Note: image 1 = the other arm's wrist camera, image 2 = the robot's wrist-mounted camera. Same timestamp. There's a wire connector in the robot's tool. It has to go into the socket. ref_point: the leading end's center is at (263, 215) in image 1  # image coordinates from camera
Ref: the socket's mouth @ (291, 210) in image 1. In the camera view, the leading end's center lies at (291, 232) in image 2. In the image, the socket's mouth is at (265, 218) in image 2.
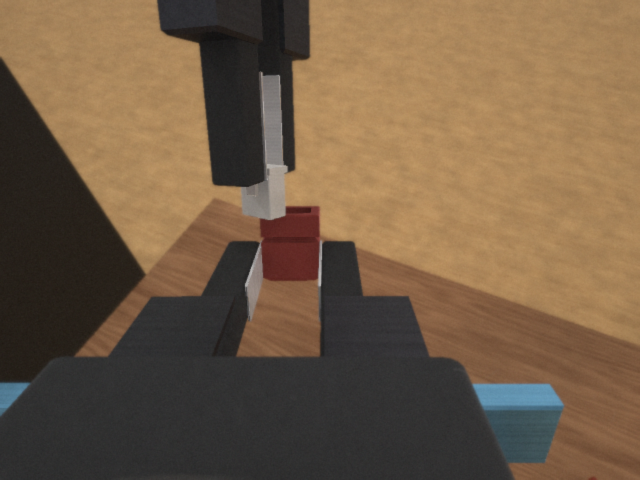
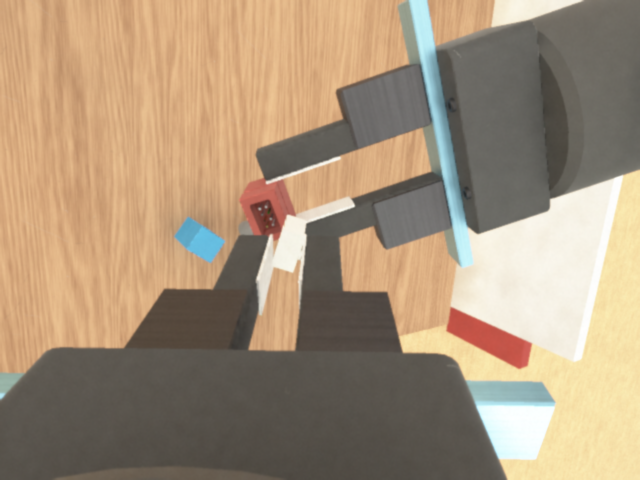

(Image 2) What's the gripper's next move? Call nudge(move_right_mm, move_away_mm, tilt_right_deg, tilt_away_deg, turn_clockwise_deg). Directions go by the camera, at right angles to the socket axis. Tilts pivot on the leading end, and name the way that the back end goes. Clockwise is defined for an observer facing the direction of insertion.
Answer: nudge(-10.7, -2.7, 1, 0, -36)
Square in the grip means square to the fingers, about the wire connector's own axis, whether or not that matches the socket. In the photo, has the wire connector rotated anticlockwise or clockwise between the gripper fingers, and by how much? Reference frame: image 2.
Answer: It has rotated 18° clockwise between the fingers.
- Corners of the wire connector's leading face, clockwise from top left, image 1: (241, 214), (258, 210), (286, 215), (270, 220)
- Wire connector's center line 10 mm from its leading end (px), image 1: (262, 184)
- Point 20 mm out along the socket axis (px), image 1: (289, 150)
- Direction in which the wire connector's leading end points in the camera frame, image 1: [0.00, 0.95, 0.30]
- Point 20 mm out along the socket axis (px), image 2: (257, 241)
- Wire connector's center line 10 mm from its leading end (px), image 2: (289, 243)
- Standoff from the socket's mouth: 0 mm
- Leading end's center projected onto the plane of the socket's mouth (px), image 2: (292, 232)
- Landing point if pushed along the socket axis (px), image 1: (263, 215)
